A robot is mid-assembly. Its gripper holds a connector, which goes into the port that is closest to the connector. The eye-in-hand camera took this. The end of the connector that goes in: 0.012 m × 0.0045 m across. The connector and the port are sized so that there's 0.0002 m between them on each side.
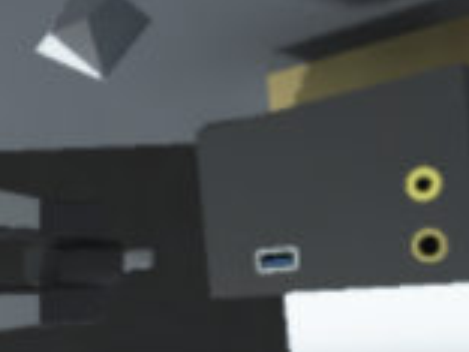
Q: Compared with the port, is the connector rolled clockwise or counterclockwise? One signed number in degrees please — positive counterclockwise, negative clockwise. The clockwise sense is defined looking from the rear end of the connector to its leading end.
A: -4
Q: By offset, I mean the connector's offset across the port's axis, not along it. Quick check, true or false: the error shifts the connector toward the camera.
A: False
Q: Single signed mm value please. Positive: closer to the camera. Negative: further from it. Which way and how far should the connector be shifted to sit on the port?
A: 9.8
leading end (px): (135, 258)
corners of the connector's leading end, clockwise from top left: (118, 250), (152, 249), (152, 266), (119, 267)
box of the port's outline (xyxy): [258, 250, 295, 269]
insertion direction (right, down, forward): [0.69, -0.06, 0.72]
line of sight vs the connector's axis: 40°
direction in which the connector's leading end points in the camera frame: [0.70, -0.07, 0.72]
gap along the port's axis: 0.0584 m
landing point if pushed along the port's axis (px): (249, 250)
